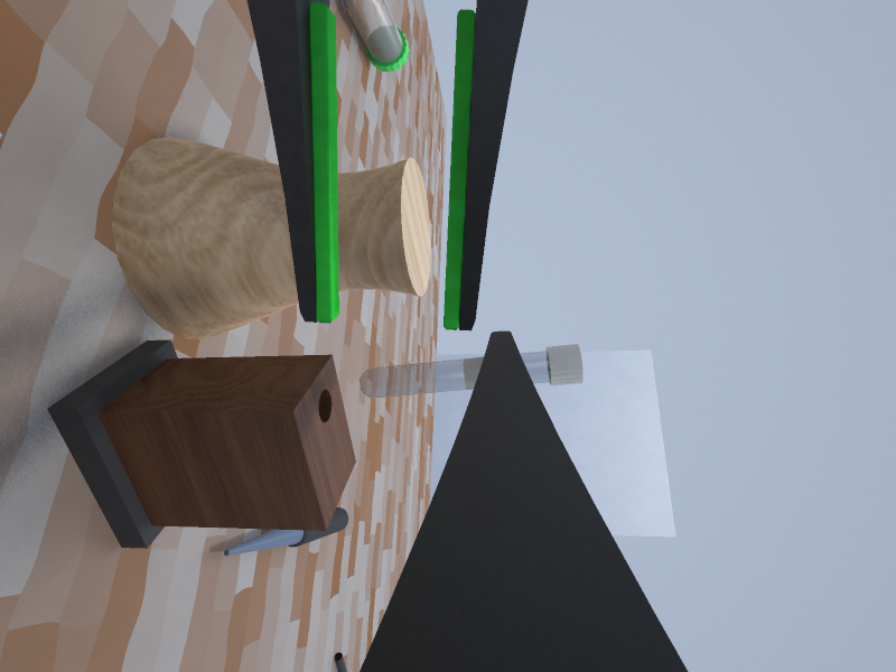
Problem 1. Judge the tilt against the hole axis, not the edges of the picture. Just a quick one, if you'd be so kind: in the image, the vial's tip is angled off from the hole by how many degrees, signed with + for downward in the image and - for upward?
+4°

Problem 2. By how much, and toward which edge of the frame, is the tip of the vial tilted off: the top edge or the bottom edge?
4° toward the bottom edge

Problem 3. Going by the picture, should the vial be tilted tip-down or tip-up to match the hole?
tip-up

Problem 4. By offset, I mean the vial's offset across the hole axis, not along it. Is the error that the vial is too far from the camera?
Yes

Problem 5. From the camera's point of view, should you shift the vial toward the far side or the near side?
The near side

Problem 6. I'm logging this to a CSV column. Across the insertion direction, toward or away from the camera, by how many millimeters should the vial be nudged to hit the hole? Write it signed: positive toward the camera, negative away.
2.9

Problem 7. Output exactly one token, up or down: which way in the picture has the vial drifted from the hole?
up

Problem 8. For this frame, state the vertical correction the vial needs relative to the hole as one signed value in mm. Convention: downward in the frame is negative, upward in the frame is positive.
-5.7 mm
